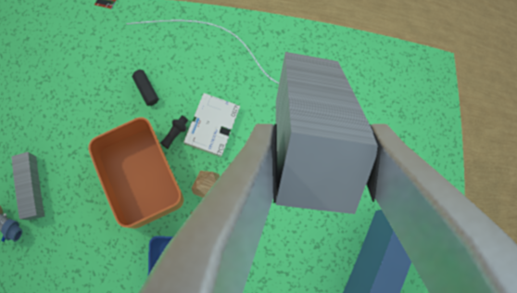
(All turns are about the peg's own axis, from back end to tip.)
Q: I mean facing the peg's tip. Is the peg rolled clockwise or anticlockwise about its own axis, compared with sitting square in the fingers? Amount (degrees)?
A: 11° anticlockwise

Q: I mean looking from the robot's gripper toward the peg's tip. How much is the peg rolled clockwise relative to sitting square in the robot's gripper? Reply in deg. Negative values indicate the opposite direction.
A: +11

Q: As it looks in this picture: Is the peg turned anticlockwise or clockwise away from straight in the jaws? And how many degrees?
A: 11° clockwise
